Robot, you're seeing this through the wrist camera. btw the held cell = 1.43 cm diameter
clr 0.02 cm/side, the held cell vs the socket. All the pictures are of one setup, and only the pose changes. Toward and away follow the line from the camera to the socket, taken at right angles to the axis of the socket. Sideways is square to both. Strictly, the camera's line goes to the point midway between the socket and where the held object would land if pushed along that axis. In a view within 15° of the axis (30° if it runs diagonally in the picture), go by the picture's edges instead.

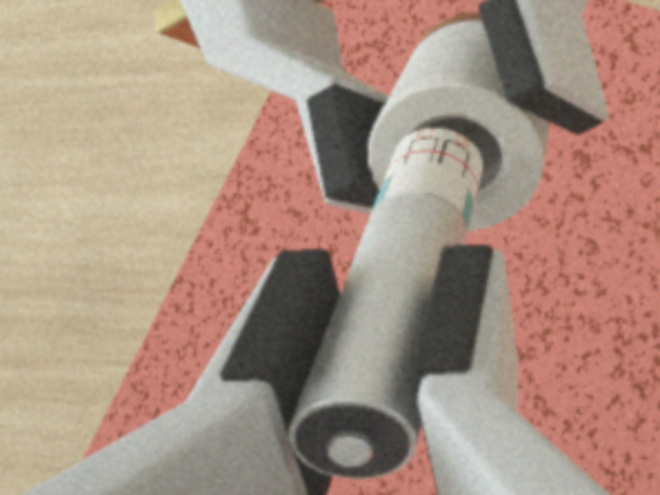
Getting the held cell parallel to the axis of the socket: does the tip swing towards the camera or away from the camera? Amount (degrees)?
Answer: away, 6.4 degrees

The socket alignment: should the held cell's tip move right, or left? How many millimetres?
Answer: right, 2.6 mm

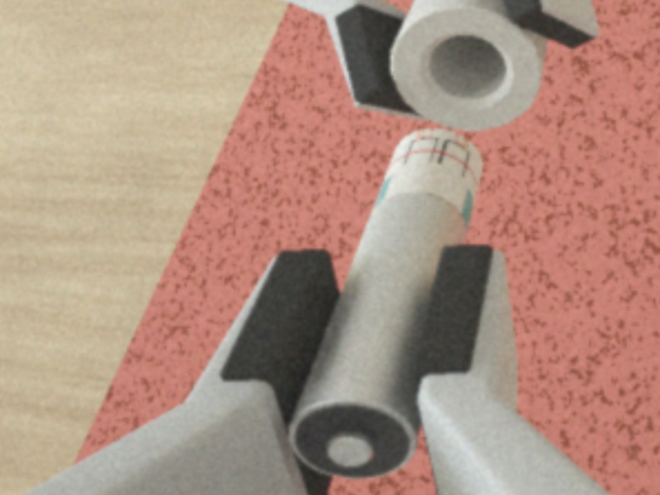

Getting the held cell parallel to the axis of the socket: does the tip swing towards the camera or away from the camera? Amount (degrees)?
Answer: 0.0 degrees

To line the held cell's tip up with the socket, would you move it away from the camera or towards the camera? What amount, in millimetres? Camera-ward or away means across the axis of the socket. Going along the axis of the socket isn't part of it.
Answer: 0.0 mm

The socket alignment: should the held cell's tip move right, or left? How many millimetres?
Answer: 0.0 mm
